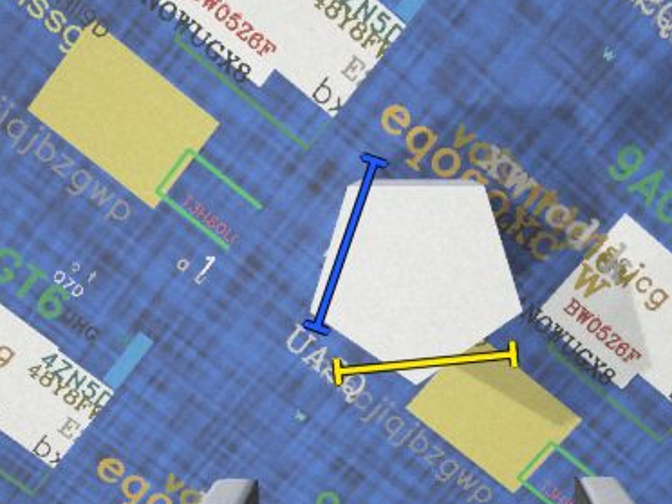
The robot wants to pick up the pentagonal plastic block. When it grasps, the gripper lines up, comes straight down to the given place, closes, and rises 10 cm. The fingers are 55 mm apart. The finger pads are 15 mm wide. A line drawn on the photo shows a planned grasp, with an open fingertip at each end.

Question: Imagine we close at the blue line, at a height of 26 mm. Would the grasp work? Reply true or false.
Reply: true
